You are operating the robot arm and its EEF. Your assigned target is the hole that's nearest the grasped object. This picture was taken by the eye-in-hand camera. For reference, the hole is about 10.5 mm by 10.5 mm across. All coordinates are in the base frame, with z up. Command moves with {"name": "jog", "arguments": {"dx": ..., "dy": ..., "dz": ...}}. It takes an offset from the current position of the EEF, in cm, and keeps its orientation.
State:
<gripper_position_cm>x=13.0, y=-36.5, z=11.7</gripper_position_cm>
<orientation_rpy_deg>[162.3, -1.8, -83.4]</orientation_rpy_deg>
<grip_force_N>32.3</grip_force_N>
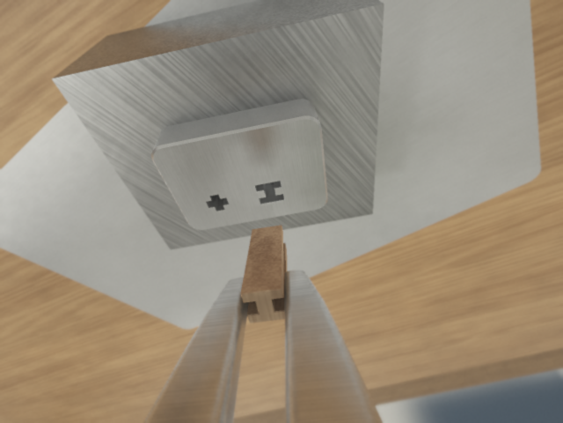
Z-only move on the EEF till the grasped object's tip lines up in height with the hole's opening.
{"name": "jog", "arguments": {"dx": 0.0, "dy": 0.0, "dz": -2.7}}
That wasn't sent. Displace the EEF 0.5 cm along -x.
{"name": "jog", "arguments": {"dx": -0.5, "dy": 0.0, "dz": 0.0}}
